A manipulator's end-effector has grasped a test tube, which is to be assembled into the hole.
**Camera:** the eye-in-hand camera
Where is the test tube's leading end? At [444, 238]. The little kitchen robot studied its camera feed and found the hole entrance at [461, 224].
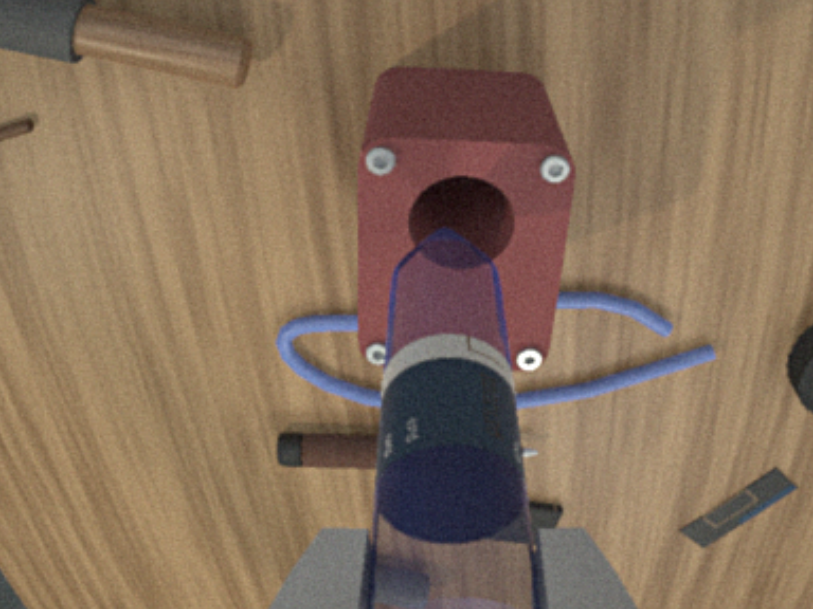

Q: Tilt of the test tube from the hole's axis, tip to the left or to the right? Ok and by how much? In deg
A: 0°
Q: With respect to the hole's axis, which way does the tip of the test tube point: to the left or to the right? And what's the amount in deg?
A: 0°
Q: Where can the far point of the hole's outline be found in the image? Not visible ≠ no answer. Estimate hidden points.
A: [463, 269]
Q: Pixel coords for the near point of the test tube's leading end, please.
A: [444, 227]
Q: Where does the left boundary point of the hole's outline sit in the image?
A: [408, 226]
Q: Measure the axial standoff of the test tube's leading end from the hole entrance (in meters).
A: 0.007
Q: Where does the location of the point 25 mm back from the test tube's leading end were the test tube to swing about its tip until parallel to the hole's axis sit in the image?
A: [446, 297]
